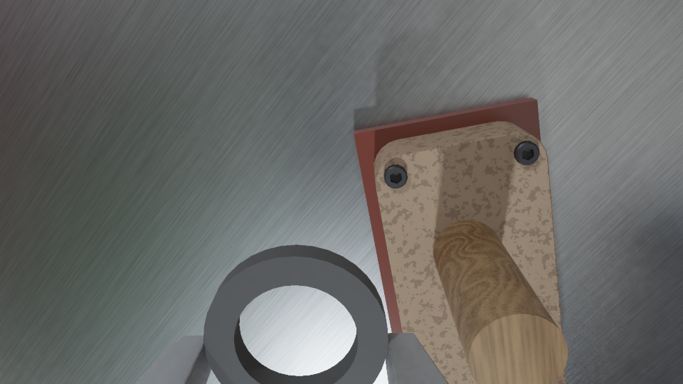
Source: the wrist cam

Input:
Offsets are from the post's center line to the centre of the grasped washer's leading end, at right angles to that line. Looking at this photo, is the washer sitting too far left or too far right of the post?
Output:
It's sitting too far left.
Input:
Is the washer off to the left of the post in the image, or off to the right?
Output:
It's off to the left.
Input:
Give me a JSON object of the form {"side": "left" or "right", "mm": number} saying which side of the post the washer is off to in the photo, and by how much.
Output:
{"side": "left", "mm": 38.2}
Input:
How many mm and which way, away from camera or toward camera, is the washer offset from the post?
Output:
13.5 mm toward the camera.
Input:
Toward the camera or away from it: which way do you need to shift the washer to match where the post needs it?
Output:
Away
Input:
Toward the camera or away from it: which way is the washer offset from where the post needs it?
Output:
Toward
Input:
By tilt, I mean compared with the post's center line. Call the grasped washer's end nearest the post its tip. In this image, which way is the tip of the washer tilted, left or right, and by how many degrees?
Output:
Left, 2 degrees
